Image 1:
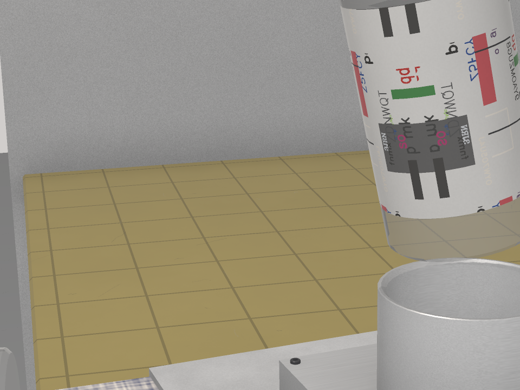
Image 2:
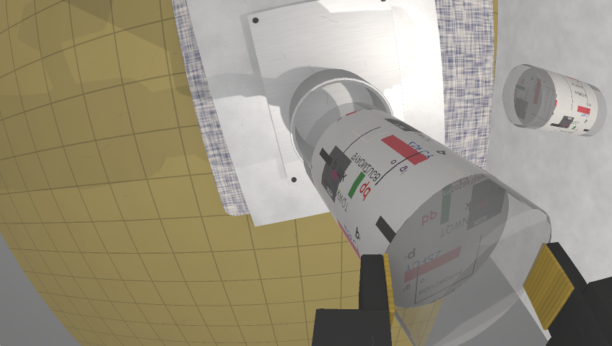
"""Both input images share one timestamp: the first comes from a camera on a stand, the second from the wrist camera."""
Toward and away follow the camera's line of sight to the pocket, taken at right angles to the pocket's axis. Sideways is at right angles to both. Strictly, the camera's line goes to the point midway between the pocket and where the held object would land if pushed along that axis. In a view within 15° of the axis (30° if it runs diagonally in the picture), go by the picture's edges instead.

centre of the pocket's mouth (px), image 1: (468, 286)
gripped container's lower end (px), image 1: (464, 232)
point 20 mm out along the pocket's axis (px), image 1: (470, 238)
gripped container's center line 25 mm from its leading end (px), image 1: (454, 173)
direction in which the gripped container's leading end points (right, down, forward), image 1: [0.22, 0.93, 0.30]
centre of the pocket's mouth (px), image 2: (343, 130)
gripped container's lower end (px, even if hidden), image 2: (350, 149)
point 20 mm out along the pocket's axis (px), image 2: (349, 141)
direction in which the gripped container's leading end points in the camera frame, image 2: [-0.27, -0.44, 0.86]
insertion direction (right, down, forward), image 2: [-0.08, -0.46, 0.89]
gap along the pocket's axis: 2.09 cm
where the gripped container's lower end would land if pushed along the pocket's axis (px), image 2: (344, 138)
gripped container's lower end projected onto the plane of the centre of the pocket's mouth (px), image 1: (463, 281)
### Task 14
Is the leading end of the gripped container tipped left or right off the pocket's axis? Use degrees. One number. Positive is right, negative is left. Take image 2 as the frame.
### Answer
-10
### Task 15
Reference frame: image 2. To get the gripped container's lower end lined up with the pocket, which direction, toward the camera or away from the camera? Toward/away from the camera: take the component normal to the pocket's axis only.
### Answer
toward
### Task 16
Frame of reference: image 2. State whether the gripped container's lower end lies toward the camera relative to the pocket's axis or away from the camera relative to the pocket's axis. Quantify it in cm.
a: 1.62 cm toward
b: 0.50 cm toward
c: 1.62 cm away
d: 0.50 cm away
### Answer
d
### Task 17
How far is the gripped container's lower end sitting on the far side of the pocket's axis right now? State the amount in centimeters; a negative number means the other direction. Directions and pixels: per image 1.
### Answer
0.50
